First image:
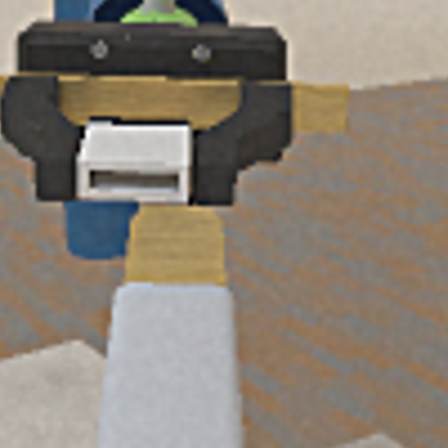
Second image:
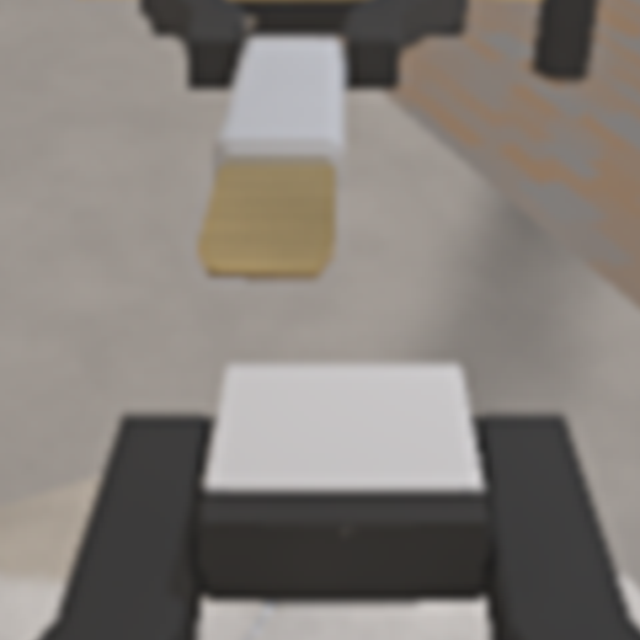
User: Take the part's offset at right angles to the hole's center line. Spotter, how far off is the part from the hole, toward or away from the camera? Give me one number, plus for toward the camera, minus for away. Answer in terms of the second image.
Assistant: +3.8 mm
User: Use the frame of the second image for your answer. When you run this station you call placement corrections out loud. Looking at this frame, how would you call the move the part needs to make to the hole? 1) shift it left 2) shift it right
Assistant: 2
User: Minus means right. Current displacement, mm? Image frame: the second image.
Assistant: 10.4 mm
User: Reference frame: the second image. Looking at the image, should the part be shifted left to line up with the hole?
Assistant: No
